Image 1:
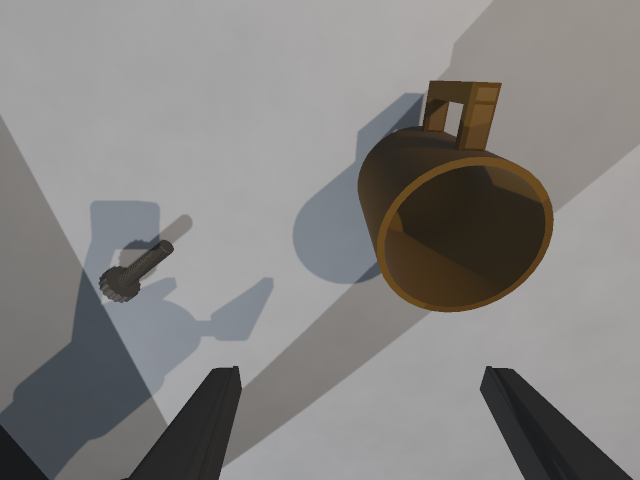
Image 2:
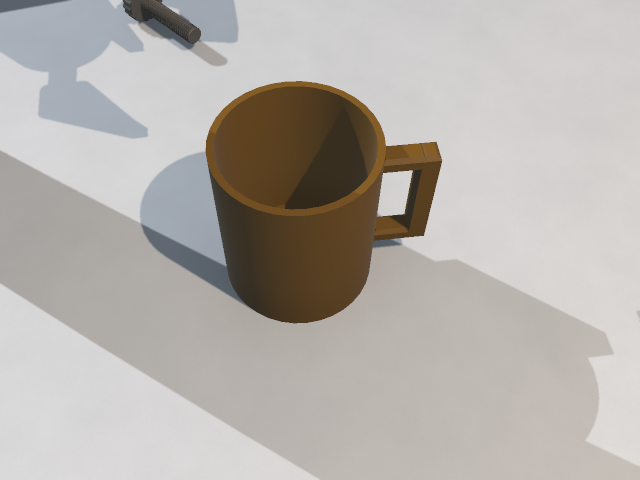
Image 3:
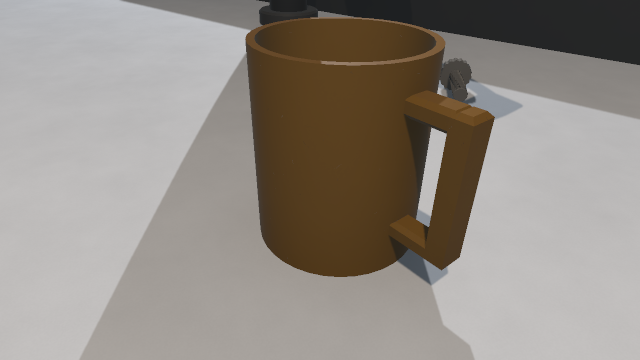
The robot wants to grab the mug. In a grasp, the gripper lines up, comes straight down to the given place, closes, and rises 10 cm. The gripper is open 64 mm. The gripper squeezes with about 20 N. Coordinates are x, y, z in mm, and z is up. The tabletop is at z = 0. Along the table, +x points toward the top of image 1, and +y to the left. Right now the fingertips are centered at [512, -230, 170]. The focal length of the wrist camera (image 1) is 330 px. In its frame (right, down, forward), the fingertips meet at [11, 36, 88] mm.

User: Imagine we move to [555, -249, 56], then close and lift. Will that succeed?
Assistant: No.

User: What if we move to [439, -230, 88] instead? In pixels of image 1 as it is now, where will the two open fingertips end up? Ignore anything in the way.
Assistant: [285, 351] and [394, 351]

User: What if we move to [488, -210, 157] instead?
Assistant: [199, 393] and [390, 394]
